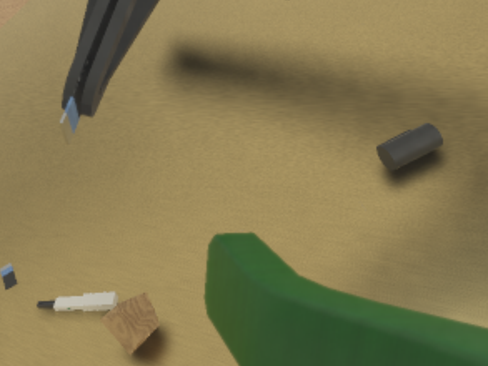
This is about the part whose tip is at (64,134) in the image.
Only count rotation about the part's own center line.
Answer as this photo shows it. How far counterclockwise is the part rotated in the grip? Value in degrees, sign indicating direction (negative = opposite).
14
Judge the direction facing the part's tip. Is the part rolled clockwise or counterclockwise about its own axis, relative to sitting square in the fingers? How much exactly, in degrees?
Counterclockwise, 14 degrees
